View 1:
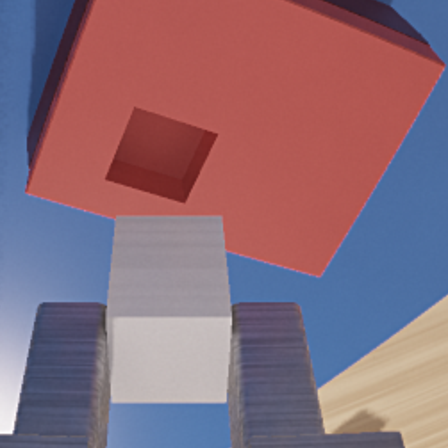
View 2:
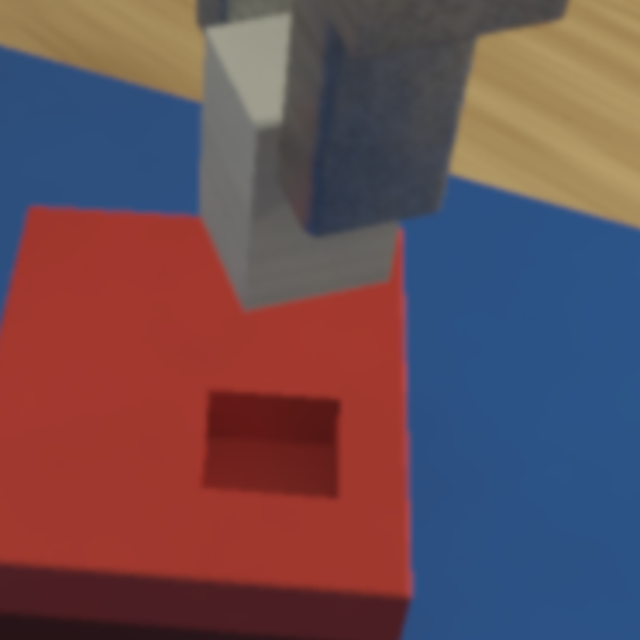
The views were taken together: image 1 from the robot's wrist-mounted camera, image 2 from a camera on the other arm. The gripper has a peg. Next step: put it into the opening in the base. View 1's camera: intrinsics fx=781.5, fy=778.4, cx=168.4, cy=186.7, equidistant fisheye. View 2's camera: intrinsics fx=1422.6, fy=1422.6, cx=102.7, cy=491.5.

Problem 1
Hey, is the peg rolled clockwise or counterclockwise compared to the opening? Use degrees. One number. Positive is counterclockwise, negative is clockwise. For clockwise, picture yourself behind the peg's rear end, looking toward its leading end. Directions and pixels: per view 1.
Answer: 21.4
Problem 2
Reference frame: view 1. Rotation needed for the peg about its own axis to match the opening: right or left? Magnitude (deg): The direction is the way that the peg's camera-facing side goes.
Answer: right, 21.4°
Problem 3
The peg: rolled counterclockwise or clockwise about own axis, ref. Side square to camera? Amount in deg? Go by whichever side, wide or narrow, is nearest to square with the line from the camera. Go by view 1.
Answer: 0.0°
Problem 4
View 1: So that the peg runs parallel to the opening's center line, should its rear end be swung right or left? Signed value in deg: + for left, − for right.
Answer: -2.8
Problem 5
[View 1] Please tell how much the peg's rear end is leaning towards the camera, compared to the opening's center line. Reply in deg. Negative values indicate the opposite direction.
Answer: 1.4
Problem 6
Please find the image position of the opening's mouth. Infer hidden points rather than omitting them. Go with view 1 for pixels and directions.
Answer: (160, 157)
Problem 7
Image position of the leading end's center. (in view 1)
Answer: (168, 258)
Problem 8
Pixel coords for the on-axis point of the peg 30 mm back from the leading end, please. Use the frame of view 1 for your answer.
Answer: (168, 352)
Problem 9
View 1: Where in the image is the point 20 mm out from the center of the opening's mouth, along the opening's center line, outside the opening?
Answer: (164, 198)
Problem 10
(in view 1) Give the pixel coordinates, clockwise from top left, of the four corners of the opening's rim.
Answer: (134, 106), (218, 133), (185, 203), (104, 179)
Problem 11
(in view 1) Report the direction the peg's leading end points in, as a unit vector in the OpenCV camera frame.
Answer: [0.00, -0.52, 0.85]
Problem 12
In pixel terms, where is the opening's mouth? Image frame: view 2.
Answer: (271, 442)
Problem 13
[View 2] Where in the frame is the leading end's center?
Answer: (291, 245)
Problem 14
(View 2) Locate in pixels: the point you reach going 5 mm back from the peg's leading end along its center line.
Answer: (294, 220)
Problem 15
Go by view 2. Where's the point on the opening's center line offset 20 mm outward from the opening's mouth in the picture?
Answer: (279, 360)
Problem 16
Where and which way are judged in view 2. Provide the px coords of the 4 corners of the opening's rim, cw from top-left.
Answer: (208, 389), (340, 398), (338, 498), (198, 488)
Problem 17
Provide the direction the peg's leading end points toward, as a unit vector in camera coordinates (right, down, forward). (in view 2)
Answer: [0.03, 0.61, 0.79]
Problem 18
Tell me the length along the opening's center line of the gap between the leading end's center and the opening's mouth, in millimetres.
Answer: 44.3 mm
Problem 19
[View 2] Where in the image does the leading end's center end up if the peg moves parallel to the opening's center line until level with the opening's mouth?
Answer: (271, 442)
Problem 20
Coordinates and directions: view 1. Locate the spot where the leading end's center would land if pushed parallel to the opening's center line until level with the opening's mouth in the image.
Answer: (160, 156)
